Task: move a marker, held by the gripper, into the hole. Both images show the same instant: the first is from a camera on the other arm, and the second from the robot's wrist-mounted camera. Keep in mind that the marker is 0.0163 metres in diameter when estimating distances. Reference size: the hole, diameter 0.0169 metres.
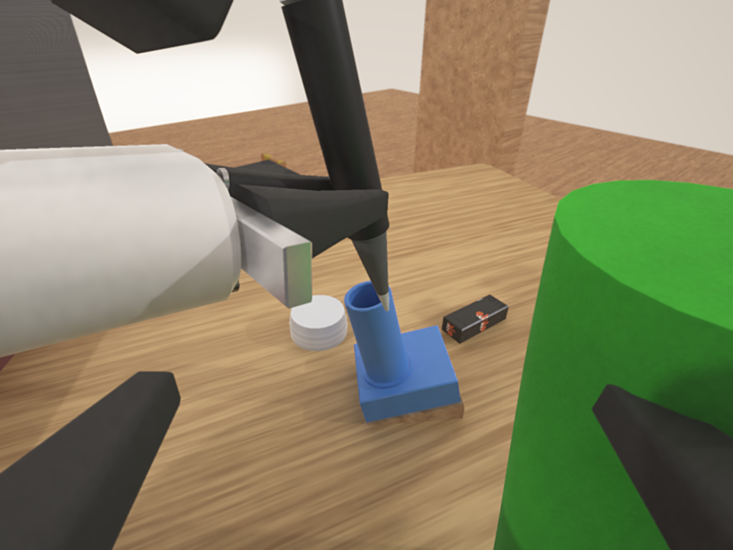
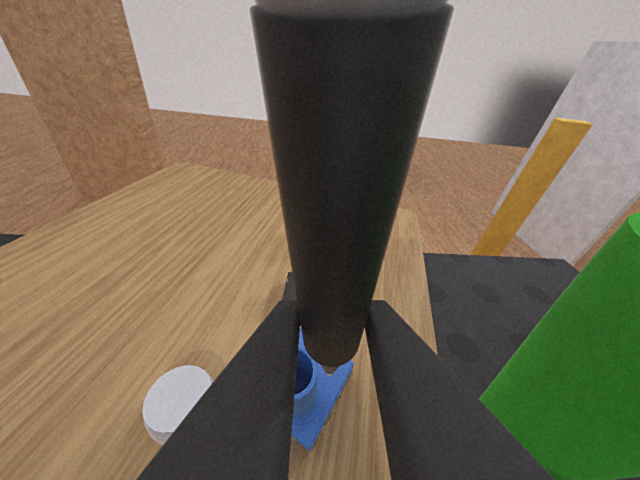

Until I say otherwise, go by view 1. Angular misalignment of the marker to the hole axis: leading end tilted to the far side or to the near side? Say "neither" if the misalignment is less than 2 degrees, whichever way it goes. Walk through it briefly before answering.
If it were straight, the marker would be seen about 51° from end-on
It's seen about 51° from end-on
Its tail end leans 51 - 51 = 0°
Final answer: neither
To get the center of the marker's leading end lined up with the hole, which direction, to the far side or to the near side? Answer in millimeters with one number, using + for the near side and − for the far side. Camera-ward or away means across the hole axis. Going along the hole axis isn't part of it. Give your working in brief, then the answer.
View 1: leading end at [387, 309], hole at [367, 294]
View 2: leading end at [329, 374], hole at [291, 370]
Let g be the gap along the axis, d the offset away from view 1's camera, and s the offset to the right in view 1
s ≈ 6.5 mm
In view 1 it looks -8.1 mm out along the axis: 0.8 g + 0.6 d - 0.01 s = -8.1
In view 2 it looks 13.4 mm across the axis (right is positive): -0.61 d + 0.79 s = 13.4
Solving: g = 0.1 mm, d = -13.5 mm
Final answer: -13.5
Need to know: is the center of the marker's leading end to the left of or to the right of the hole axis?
right
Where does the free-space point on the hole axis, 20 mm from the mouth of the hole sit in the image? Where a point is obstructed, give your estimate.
[356, 256]
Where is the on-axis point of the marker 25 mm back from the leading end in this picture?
[374, 259]
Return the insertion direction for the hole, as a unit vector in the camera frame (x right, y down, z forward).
[0.21, 0.81, 0.55]
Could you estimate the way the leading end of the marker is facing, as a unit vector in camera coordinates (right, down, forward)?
[0.22, 0.81, 0.55]
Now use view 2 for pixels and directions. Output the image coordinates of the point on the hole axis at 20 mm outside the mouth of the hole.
[286, 353]
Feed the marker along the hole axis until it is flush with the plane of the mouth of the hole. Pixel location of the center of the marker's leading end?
[329, 374]
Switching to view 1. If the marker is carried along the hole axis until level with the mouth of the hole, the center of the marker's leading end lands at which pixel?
[387, 310]
